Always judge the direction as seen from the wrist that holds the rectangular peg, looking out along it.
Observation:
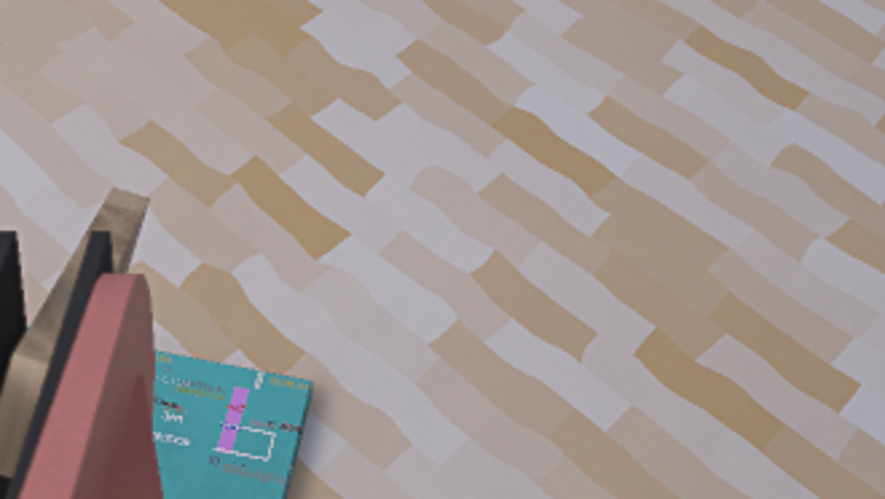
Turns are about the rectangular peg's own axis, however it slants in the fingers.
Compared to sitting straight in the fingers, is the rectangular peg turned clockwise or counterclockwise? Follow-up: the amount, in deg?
clockwise, 18°
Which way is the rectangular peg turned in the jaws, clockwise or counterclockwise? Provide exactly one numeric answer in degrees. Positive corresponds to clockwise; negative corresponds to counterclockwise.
+18
